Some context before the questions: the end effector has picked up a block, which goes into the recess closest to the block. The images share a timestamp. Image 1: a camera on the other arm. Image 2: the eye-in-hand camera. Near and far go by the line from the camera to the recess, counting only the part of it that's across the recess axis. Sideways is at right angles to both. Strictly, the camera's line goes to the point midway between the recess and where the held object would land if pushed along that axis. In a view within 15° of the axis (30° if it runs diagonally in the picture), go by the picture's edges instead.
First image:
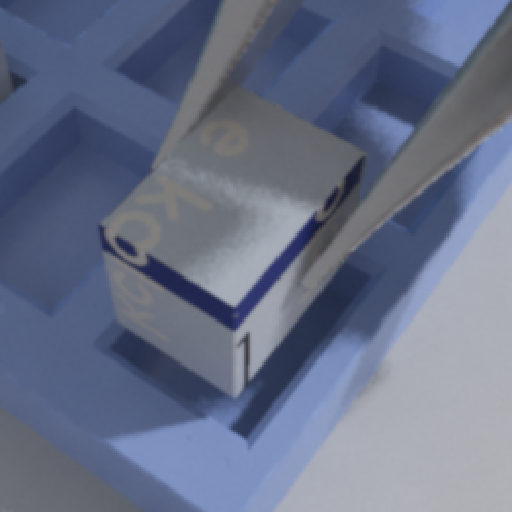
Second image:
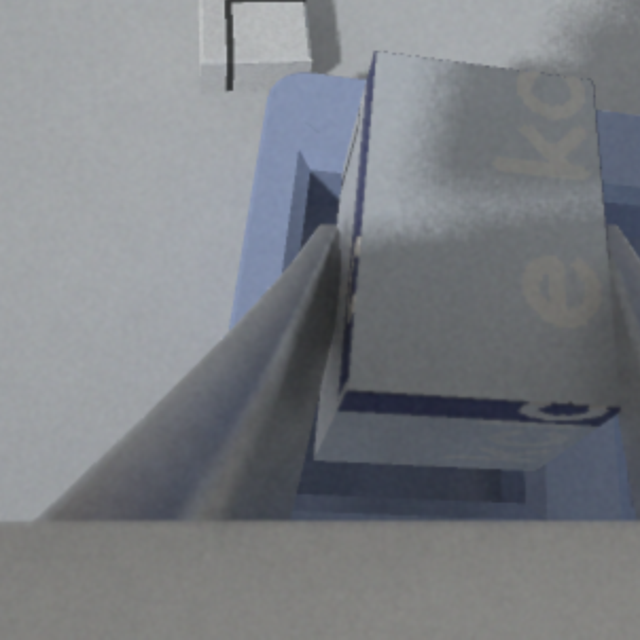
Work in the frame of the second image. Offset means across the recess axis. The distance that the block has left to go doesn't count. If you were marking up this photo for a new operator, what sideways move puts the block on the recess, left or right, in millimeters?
Left, 1.5 mm
